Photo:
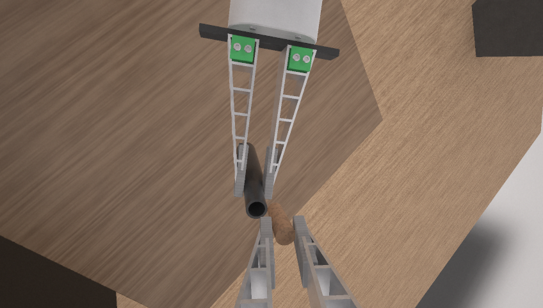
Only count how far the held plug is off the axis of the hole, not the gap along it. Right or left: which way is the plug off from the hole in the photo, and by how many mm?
Right, 12.4 mm
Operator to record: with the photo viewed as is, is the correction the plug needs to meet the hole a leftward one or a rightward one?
Leftward
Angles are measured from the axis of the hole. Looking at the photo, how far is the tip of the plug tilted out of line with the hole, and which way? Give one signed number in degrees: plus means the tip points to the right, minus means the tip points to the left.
-3°
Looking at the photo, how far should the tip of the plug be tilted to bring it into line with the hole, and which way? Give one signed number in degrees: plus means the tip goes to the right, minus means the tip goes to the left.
3°
